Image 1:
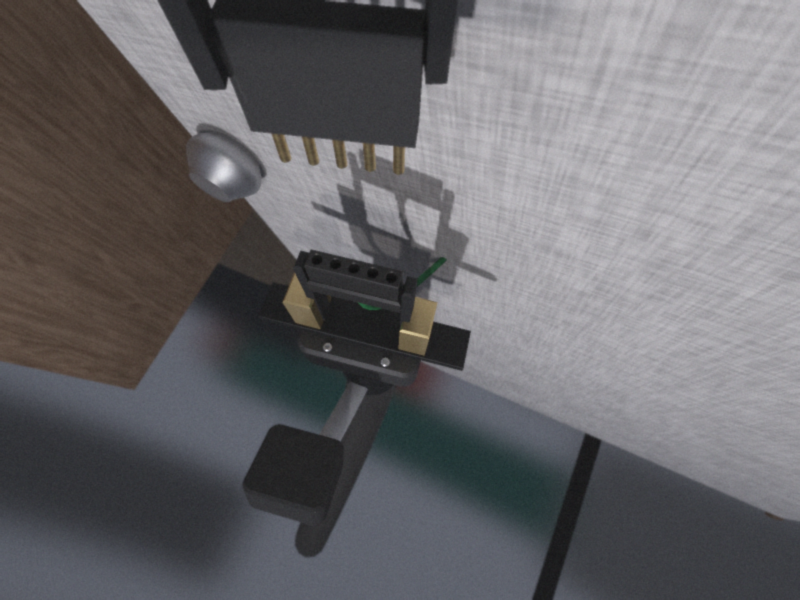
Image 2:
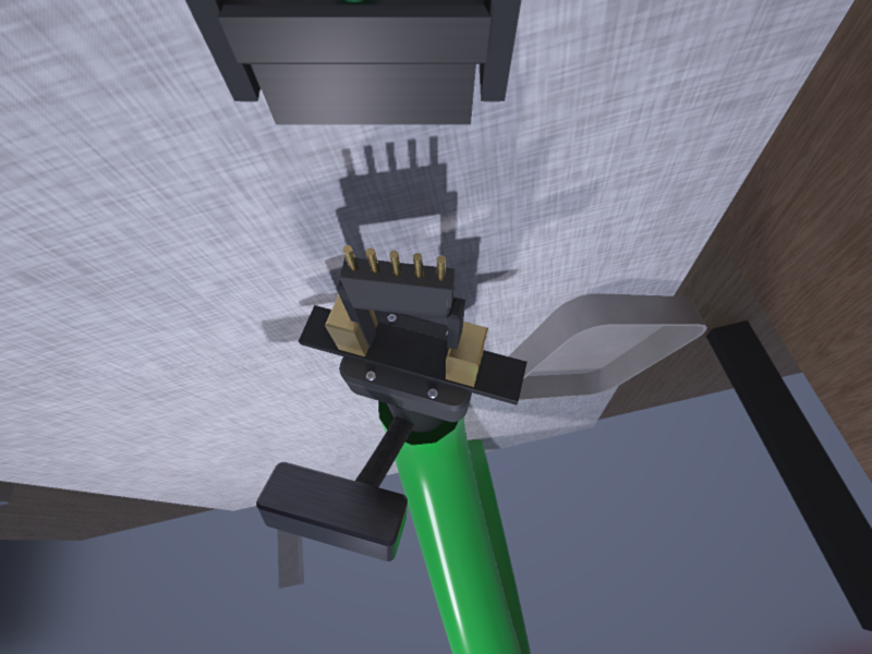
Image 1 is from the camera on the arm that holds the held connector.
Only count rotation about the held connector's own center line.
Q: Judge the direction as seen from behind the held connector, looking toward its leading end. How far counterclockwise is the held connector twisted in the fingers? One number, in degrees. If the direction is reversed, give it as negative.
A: -9
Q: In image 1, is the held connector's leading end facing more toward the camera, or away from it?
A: away
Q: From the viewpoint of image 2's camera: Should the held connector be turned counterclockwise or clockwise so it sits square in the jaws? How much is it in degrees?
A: clockwise, 9°
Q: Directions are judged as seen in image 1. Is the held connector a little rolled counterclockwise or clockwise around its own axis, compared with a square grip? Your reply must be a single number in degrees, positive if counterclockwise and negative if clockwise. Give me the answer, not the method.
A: -9
